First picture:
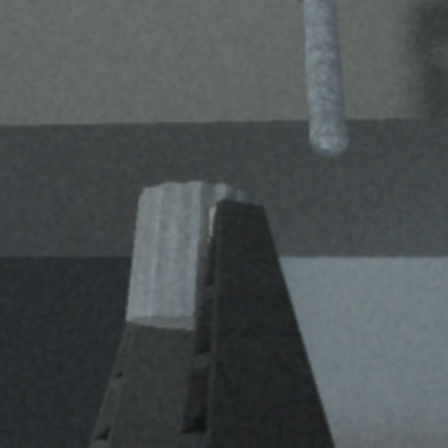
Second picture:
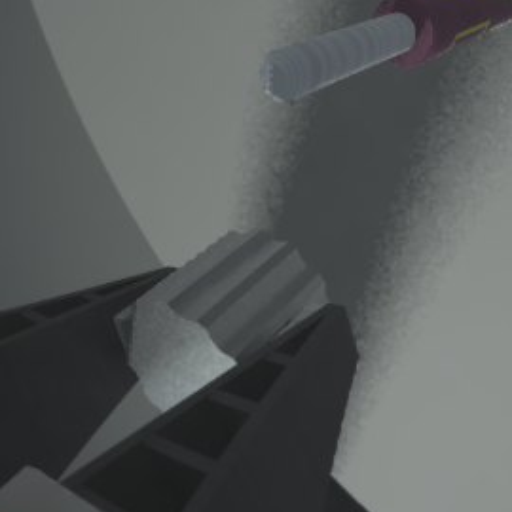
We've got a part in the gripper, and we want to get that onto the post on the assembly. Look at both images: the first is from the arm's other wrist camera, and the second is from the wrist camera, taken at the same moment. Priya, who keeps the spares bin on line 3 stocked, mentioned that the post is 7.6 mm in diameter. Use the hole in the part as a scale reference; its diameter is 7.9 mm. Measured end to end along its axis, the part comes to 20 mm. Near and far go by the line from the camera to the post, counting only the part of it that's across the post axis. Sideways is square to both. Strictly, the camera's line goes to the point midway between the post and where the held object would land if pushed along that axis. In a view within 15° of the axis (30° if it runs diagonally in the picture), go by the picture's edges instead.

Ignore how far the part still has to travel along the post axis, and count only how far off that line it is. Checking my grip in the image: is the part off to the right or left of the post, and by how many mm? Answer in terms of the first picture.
Left, 24.7 mm

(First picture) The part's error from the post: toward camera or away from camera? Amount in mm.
Toward camera, 10.8 mm.

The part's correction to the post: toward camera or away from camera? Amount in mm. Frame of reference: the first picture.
Away from camera, 10.8 mm.

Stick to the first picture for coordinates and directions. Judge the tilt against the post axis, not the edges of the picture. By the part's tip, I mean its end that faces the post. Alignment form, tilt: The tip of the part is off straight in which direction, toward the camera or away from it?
The tip is off straight by 3° toward the camera.

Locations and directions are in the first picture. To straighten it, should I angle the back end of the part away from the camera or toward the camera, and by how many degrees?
Toward the camera, 3 degrees
